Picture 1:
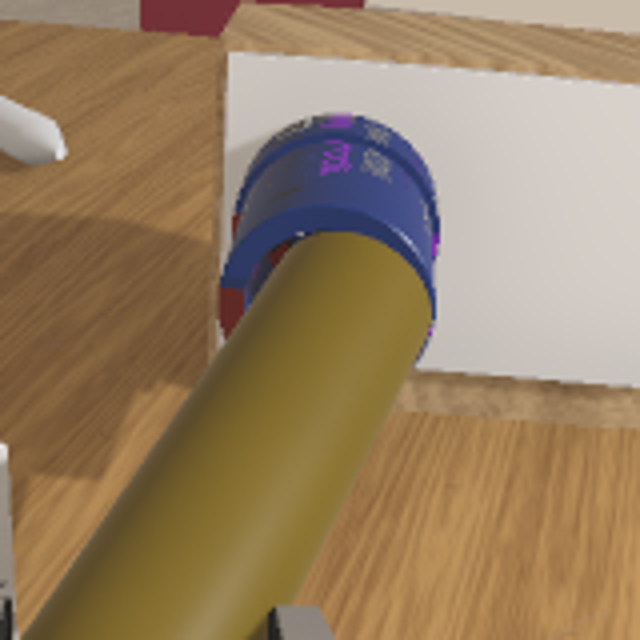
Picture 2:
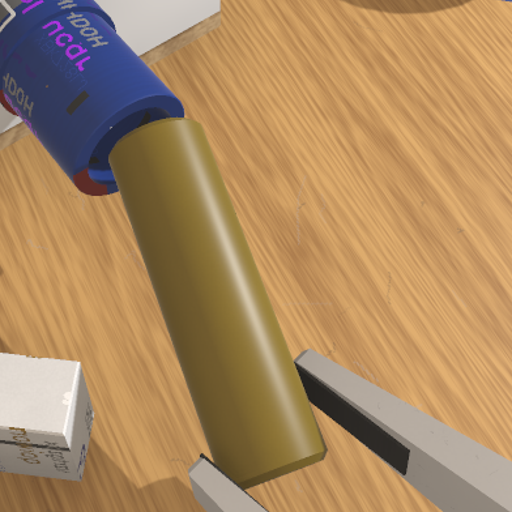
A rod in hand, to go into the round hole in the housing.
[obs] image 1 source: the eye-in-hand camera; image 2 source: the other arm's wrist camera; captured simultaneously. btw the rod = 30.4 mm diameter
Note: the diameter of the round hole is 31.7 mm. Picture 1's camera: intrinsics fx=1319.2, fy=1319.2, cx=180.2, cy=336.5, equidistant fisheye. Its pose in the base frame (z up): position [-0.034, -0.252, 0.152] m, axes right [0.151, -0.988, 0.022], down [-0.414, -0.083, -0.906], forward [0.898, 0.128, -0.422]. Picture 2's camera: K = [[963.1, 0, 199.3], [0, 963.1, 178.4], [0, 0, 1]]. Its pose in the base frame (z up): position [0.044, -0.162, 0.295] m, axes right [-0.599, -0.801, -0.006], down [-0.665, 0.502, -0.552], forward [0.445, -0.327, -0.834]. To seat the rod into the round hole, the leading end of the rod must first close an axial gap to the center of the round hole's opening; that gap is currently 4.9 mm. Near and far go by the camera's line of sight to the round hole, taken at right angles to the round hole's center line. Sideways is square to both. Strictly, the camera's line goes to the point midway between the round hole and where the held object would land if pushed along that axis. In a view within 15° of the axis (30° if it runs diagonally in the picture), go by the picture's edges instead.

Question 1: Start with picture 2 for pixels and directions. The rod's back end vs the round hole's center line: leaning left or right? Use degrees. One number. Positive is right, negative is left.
-20

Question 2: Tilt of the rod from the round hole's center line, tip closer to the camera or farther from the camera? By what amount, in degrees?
8 degrees closer

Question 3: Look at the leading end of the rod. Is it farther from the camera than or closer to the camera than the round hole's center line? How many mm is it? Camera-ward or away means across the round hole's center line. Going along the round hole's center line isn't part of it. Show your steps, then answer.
Picture 2: tip at (153, 138), round hole at (130, 147)
Picture 1: tip at (355, 296), round hole at (325, 308)
Let g be the gap along the axis, d the offset away from picture 2's camera, and s the offset to the right in picture 2
s ≈ 6.9 mm
In picture 2 it looks 2.7 mm out along the axis: 0.86 g + 0.51 d - 0.01 s = 2.7
In picture 1 it looks -3.1 mm out along the axis: 0.4 g + 0.84 d - 0.36 s = -3.1
Solving: g = 5.1 mm, d = -3.2 mm
Answer: 3.2 mm closer

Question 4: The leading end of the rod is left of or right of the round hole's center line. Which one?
Right
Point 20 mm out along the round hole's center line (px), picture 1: (320, 353)
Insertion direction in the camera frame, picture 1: [0.15, -0.41, 0.90]
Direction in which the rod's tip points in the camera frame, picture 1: [0.42, -0.57, 0.70]
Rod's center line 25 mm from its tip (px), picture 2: (181, 212)
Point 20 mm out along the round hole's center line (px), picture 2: (168, 190)
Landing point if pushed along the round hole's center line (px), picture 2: (144, 128)
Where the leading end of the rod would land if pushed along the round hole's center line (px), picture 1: (356, 285)

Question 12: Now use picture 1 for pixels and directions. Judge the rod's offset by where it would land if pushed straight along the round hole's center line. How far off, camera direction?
5.3 mm too close to the camera.

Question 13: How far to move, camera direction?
5.3 mm away from the camera.

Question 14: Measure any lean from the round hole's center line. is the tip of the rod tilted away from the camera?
no

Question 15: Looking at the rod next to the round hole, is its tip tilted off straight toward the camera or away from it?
Its tip is tilted off toward the camera.
